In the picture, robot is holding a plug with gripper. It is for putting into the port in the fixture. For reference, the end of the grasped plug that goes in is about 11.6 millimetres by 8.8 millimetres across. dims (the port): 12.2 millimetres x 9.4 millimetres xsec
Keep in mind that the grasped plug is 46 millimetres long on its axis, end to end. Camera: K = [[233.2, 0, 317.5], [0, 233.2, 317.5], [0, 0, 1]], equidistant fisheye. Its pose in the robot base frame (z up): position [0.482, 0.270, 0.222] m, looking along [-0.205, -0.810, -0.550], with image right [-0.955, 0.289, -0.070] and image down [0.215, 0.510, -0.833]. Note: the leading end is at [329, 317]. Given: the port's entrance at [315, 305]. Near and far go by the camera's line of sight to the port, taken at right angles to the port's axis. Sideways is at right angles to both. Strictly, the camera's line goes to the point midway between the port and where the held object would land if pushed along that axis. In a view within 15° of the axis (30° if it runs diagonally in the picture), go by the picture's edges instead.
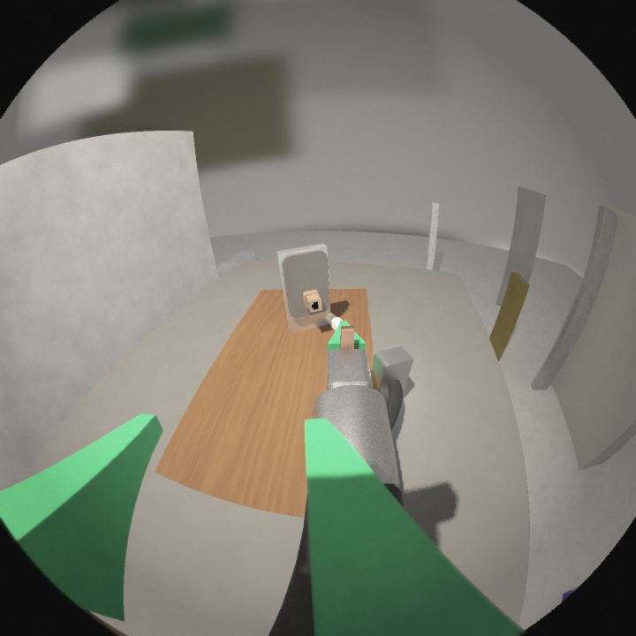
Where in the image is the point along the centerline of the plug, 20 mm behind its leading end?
[337, 324]

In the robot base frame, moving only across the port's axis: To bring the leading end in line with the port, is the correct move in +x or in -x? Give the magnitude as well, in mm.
+x, 8.2 mm

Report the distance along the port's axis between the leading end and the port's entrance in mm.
Unclear from this far: roughly 18 to 51 mm. A closer look would help.

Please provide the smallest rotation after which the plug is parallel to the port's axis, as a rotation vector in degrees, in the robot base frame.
[0, 0, -11]

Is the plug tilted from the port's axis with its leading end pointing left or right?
left

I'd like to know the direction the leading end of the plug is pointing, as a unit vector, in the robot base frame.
[0.20, -0.98, -0.01]

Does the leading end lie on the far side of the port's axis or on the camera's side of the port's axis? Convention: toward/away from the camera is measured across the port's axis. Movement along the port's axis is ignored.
far side

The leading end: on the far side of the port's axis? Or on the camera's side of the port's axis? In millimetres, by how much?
far side, 4.7 mm

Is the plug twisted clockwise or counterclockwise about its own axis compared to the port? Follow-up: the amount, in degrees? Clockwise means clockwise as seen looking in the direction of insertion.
Unclear from this view: probably between 21° clockwise and 12° counterclockwise. I'd look again from closer, or from another side.

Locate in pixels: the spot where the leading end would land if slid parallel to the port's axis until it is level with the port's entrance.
[321, 305]
